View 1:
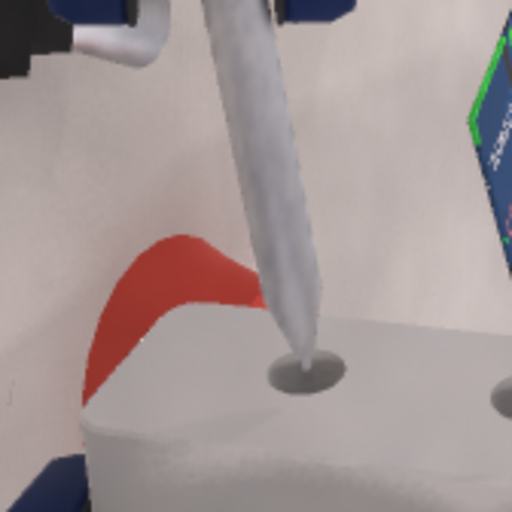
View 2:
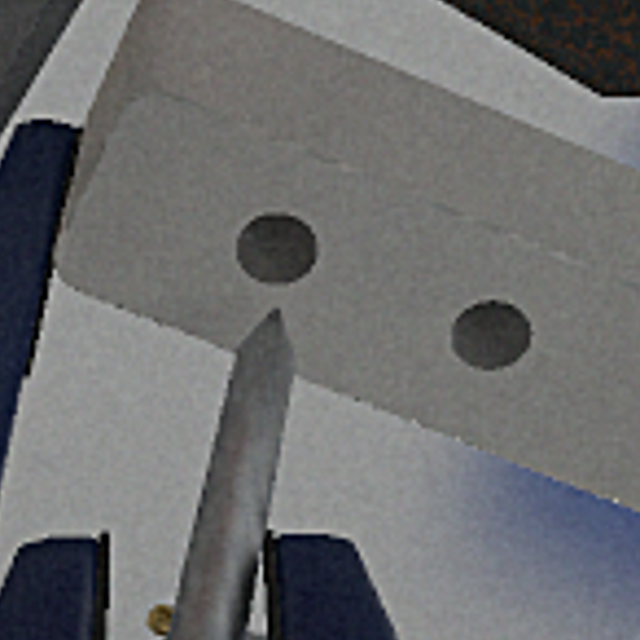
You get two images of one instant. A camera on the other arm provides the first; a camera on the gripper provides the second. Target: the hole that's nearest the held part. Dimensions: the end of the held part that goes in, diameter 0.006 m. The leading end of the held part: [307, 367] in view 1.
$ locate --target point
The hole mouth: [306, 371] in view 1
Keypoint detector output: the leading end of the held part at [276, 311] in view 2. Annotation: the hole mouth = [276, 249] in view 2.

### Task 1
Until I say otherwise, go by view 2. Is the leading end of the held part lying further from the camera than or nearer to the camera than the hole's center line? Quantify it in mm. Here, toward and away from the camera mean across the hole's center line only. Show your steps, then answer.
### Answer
View 2: tip at [276, 311], hole at [276, 249]
View 1: tip at [307, 367], hole at [306, 371]
Let g be the gap along the axis, d the offset away from view 2's camera, and s the offset to the right in view 2
s ≈ -0.1 mm
In view 2 it looks 6.2 mm out along the axis: 0.5 g + 0.86 d = 6.2
In view 1 it looks 0.4 mm out along the axis: 0.83 g - 0.56 d + 0.03 s = 0.4
Solving: g = 3.8 mm, d = 5.0 mm
Final answer: 5.0 mm further
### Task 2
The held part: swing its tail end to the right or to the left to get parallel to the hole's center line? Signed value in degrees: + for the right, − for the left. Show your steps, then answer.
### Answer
Tip at [276, 311]
30 mm back along its center line: [235, 499]
If it were straight, that would be at [276, 502]
The difference has a component of 40.8 px to the left
At about 11.71 px/mm, that's 40.8 / 11.71 = 3.5 mm
Its tail end leans asin(3.5 / 30) = 7° that way, so its tip points to the right
Final answer: 7
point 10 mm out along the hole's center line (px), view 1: [301, 290]
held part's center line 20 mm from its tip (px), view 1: [273, 196]
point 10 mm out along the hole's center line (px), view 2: [277, 301]
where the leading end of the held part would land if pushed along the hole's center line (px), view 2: [275, 291]
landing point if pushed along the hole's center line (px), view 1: [309, 398]
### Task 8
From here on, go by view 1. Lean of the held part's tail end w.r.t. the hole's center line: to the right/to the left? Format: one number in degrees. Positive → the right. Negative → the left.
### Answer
-7
